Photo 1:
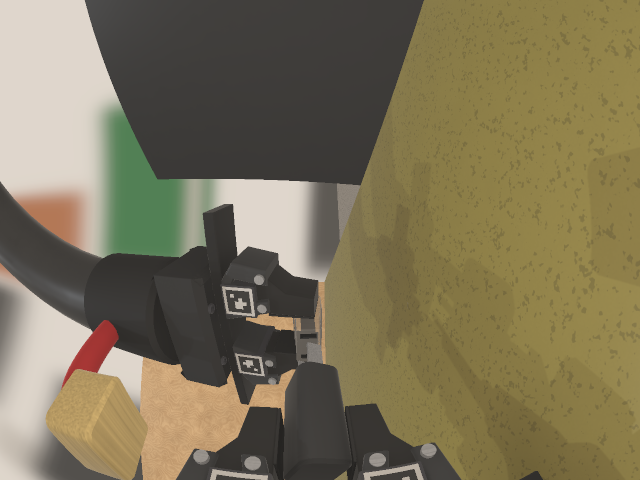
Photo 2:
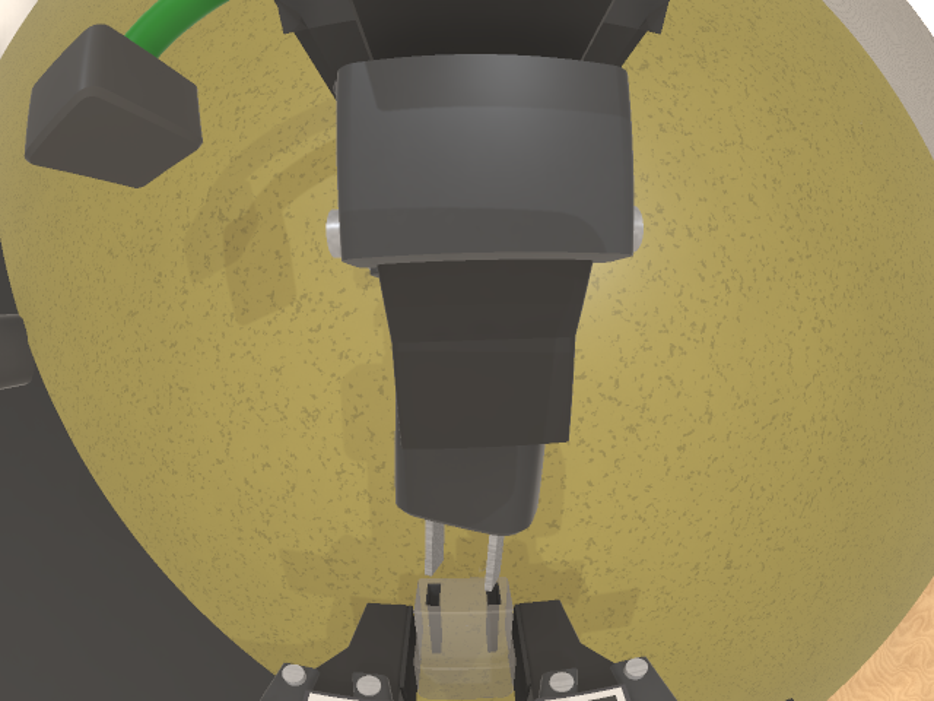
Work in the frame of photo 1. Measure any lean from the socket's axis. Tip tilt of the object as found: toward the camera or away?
As found, the tip is tilted 4° toward the camera.
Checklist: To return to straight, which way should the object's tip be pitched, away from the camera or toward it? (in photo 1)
The tip should be pitched 4° away from the camera.
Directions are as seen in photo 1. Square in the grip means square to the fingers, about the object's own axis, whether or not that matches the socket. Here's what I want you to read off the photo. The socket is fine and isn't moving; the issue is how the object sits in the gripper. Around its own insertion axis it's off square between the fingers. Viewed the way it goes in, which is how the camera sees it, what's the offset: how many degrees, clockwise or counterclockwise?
21 degrees clockwise
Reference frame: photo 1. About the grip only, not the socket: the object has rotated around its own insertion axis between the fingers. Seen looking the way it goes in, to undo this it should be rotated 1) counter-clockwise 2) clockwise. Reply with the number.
1
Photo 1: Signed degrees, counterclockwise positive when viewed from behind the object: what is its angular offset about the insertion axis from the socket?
-21
